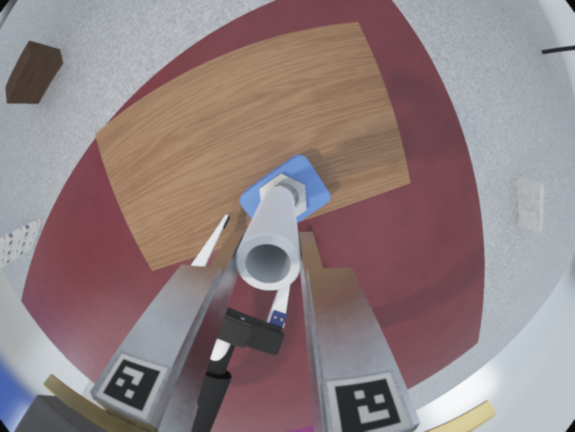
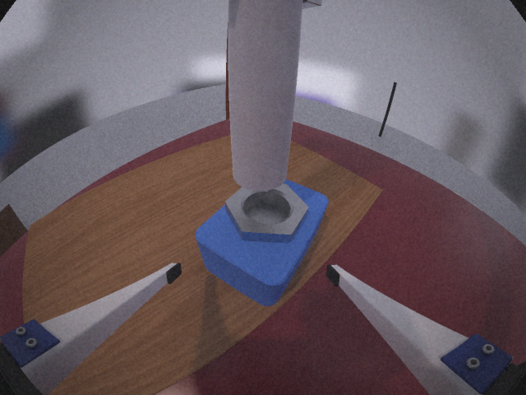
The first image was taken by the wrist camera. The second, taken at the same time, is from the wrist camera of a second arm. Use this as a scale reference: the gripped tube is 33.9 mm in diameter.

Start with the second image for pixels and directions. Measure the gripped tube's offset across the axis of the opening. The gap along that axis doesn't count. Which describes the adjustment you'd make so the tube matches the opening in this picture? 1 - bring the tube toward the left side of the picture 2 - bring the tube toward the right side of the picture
2

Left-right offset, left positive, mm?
6.9 mm

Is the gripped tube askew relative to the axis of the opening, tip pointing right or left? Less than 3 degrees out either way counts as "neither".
neither

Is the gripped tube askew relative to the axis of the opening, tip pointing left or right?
Right

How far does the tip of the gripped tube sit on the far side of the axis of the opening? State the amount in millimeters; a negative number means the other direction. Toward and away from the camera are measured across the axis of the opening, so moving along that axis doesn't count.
0.2

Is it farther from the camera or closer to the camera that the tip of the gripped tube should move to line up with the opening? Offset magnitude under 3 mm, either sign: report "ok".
ok

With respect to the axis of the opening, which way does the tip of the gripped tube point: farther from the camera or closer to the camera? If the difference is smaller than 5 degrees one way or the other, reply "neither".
neither

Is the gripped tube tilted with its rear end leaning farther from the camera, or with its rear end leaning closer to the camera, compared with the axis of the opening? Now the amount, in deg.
1 degree closer
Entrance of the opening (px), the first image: (283, 199)
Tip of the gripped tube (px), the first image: (278, 201)
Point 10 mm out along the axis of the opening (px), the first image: (283, 201)
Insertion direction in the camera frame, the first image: [-0.04, -0.30, 0.95]
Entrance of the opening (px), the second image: (267, 204)
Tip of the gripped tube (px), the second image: (259, 173)
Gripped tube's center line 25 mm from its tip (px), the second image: (260, 137)
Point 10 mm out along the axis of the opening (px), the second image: (268, 193)
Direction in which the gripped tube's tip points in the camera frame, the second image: [-0.03, 0.75, 0.66]
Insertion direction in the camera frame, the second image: [-0.07, 0.76, 0.65]
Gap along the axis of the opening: 25.3 mm
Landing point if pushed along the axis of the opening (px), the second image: (257, 203)
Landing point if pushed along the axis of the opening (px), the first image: (278, 196)
